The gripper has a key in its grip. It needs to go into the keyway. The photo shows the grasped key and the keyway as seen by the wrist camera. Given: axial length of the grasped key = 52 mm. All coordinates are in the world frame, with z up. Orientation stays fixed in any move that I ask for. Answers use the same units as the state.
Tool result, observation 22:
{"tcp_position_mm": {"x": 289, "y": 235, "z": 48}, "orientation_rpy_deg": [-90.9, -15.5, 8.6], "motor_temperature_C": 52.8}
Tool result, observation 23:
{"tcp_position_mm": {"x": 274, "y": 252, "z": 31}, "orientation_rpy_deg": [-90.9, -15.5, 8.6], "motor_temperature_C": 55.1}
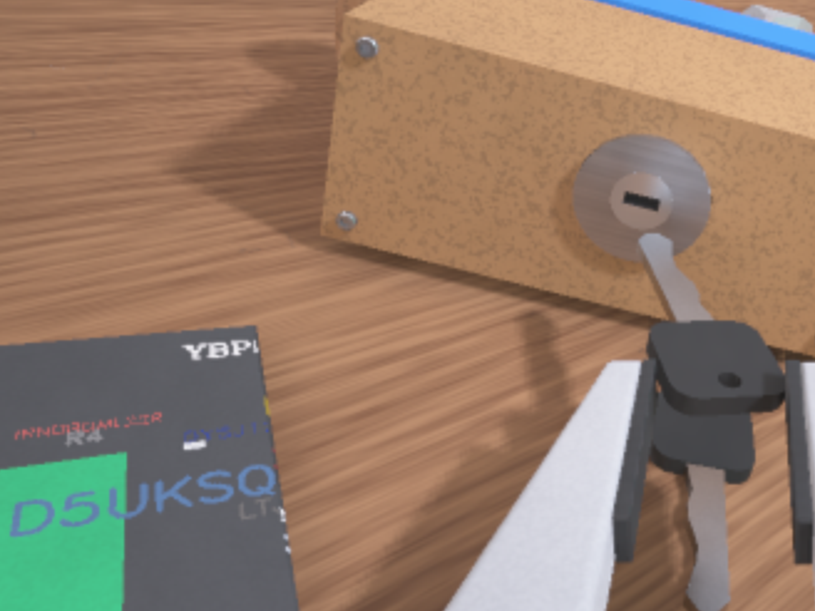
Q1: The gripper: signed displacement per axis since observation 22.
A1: {"x": -15, "y": 17, "z": -17}
